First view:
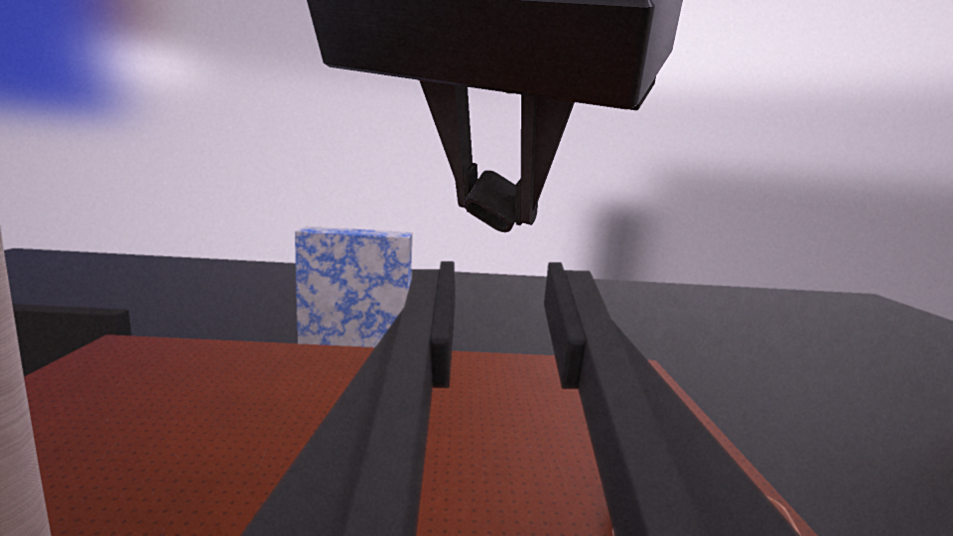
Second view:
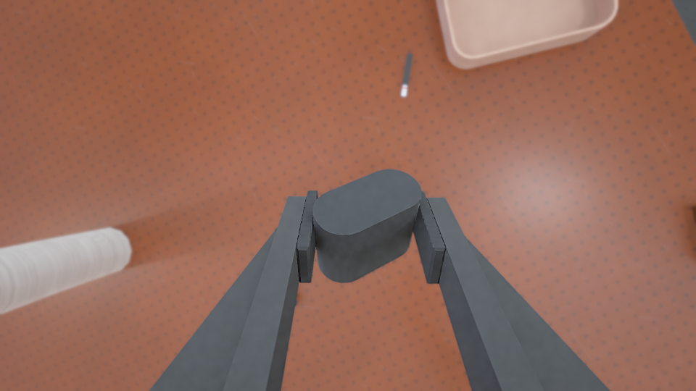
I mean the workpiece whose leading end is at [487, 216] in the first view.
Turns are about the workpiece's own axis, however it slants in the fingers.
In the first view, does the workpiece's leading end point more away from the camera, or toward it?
Toward
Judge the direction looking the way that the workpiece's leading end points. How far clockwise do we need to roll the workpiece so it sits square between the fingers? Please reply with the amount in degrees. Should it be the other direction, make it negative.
31.2
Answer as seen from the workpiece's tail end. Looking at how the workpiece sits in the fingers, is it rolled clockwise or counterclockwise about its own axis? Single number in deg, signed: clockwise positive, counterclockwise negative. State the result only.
-31.2
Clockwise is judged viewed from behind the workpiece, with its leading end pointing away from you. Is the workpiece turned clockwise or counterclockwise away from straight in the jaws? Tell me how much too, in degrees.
31.2° counterclockwise
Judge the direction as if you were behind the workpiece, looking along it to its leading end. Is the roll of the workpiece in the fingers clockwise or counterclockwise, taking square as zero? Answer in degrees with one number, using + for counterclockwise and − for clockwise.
31.2
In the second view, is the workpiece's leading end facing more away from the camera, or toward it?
Away
